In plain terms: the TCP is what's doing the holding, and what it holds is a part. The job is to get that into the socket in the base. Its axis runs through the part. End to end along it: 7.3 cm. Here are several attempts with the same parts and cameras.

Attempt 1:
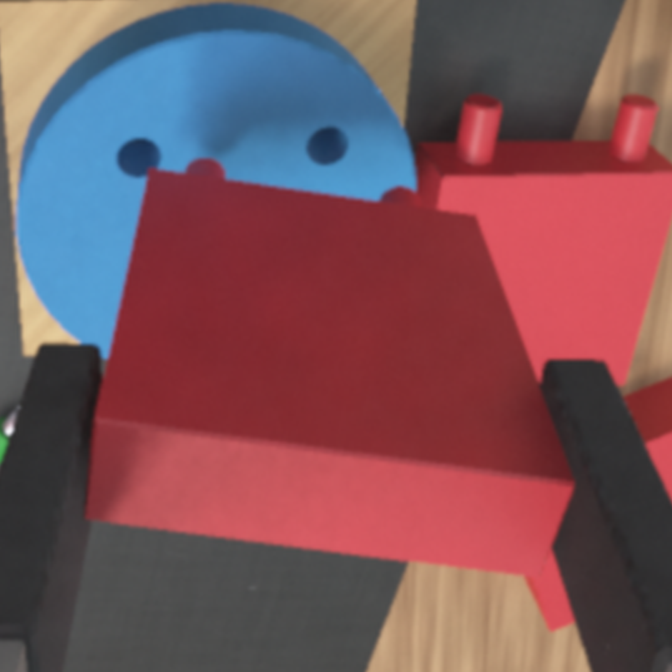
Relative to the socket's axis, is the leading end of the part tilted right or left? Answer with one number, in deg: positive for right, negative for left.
10
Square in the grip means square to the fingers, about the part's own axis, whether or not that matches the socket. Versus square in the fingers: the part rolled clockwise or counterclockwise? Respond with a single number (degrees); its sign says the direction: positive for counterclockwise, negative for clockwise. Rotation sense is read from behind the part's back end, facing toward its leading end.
-8
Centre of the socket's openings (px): (234, 152)
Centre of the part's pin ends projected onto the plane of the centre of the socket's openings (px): (291, 163)

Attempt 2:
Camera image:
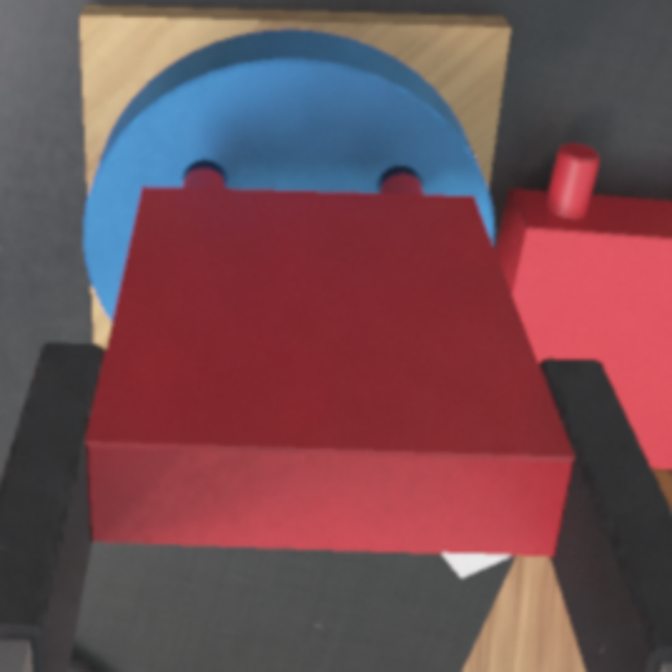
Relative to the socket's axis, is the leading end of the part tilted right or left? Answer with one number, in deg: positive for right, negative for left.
0
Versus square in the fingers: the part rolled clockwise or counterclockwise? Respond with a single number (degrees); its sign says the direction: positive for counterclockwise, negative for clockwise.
0
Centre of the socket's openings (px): (302, 182)
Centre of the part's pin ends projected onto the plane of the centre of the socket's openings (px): (302, 182)

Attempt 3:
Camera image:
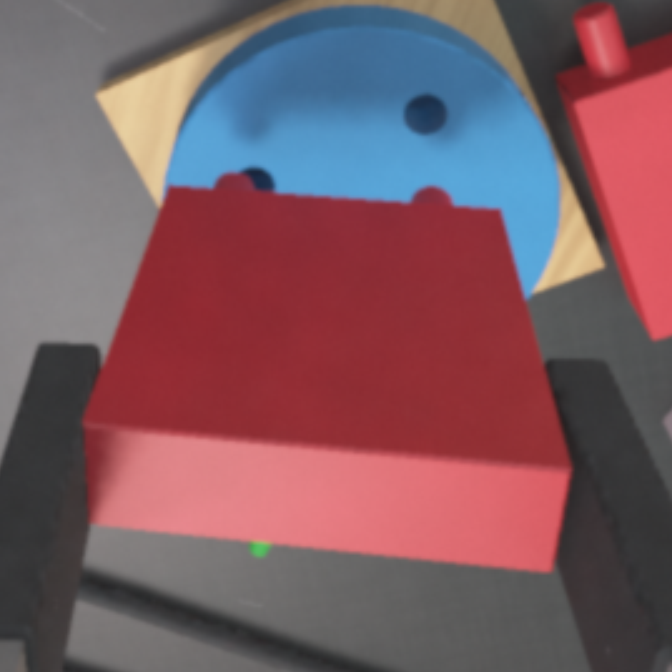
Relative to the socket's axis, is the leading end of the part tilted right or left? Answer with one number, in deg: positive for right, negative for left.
4
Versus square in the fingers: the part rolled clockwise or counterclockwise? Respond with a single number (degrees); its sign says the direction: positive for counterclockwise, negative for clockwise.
0
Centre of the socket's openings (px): (338, 151)
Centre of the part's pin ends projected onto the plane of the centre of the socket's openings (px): (329, 168)
